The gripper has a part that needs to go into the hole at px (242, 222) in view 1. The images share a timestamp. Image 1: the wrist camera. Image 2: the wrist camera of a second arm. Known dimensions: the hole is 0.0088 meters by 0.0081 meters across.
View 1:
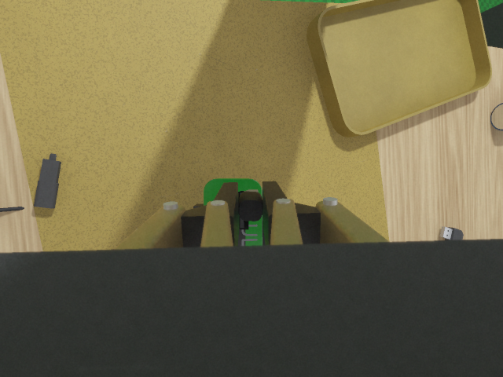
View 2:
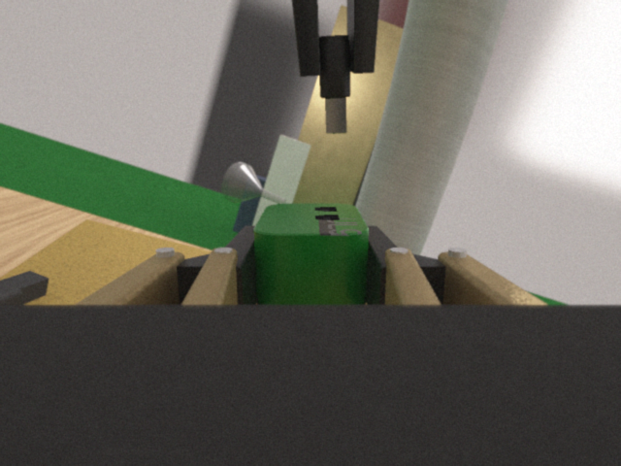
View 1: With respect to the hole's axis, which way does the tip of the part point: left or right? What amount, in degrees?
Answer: 3° right

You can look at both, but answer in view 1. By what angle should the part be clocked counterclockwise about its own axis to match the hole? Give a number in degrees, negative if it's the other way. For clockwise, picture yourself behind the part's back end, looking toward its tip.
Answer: 2

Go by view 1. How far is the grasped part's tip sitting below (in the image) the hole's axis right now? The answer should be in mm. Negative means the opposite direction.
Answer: -17.1

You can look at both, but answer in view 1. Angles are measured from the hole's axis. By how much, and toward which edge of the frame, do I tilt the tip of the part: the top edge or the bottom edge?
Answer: 7° toward the bottom edge

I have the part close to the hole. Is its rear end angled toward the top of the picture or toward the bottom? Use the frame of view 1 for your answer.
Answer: Bottom
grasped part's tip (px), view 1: [250, 197]
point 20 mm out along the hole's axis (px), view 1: [243, 227]
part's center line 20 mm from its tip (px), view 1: [250, 205]
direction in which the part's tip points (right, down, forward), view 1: [-0.01, -0.17, 0.99]
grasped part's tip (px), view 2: [336, 132]
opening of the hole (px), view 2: [327, 217]
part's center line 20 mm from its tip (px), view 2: [334, 72]
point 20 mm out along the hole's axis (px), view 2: [327, 157]
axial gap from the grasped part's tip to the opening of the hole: 27.7 mm
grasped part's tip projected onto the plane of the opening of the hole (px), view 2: [335, 207]
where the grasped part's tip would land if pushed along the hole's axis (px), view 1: [248, 194]

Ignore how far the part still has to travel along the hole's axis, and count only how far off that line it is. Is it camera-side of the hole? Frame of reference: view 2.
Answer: No.

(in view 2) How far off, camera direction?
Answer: 17.3 mm too far from the camera.

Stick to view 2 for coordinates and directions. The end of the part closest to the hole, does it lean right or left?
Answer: It leans right.

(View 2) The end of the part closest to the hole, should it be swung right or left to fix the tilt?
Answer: It should be swung left.
